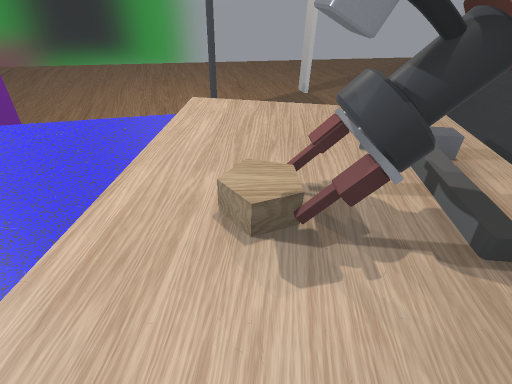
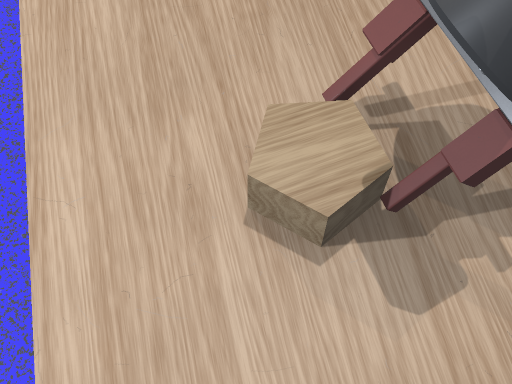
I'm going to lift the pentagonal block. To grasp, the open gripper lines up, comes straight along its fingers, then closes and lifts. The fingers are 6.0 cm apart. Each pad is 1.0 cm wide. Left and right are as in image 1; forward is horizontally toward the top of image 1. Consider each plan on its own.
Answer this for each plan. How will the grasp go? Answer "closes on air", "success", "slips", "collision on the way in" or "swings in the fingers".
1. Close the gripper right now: success
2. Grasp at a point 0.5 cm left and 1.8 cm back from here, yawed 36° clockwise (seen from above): slips
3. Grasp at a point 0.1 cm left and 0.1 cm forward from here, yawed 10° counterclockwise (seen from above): success
